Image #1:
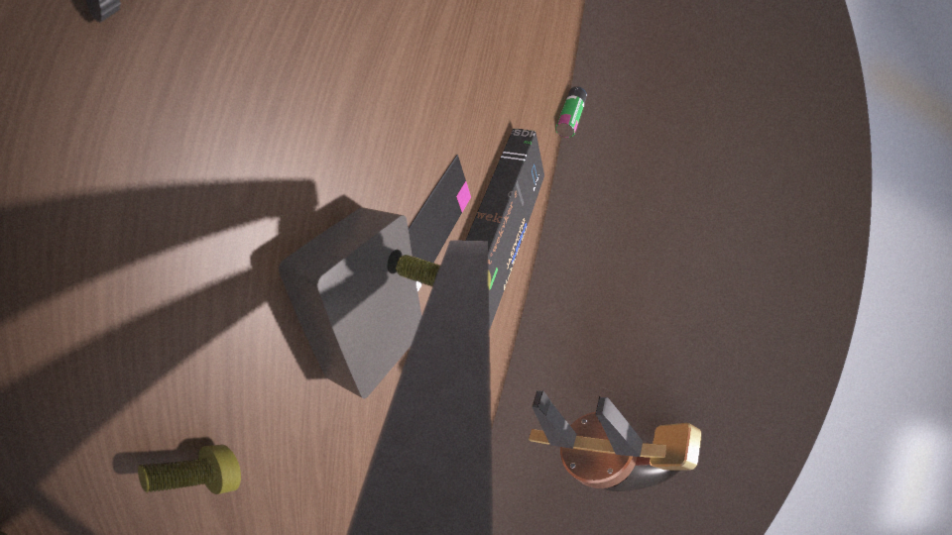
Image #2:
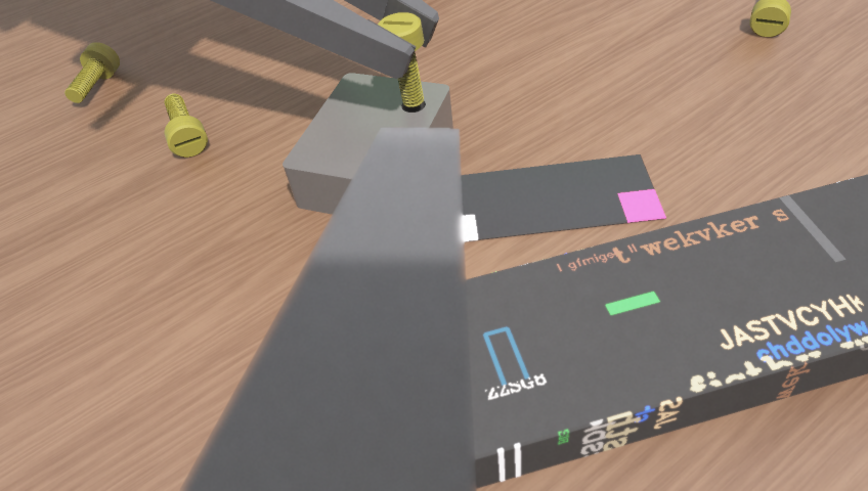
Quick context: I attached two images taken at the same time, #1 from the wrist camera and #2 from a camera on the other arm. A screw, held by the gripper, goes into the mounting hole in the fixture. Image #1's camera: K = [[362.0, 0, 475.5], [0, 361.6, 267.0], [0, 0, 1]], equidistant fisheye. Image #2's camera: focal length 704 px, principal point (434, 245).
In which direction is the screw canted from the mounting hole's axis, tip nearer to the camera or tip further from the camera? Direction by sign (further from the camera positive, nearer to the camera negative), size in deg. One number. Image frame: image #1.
+3

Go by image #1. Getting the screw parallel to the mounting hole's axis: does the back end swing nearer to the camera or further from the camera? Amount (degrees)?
3 deg further
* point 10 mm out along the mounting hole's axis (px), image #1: (418, 268)
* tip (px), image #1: (403, 265)

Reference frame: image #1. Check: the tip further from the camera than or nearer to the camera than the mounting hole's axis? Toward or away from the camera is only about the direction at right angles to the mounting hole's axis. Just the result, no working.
further
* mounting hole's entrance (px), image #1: (395, 261)
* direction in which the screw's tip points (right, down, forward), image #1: [-0.87, -0.25, 0.42]
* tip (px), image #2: (413, 100)
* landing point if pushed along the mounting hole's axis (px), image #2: (414, 107)
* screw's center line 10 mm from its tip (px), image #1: (425, 272)
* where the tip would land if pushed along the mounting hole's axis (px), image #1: (396, 263)
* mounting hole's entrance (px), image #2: (413, 105)
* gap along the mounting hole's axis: 2.8 mm

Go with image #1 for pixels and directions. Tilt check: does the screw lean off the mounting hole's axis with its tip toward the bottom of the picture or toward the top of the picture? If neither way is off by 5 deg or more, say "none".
none
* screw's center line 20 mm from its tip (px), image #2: (403, 52)

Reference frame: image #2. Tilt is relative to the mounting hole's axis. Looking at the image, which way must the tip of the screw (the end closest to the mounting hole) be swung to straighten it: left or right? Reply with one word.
left

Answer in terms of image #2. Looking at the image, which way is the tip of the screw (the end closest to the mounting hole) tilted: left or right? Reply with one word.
right
